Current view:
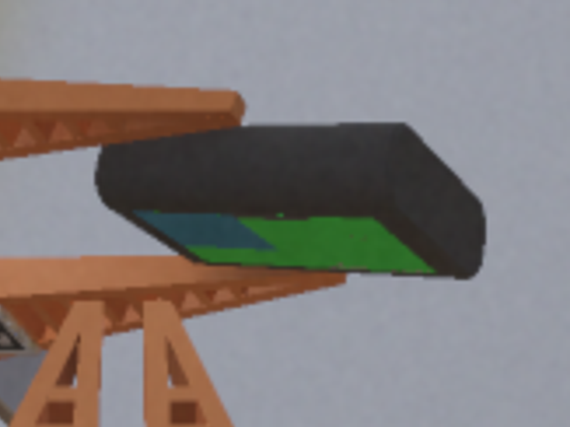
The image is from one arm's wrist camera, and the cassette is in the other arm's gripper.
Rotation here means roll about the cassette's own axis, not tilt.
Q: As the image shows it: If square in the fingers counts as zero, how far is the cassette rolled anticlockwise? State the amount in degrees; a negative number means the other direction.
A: 17
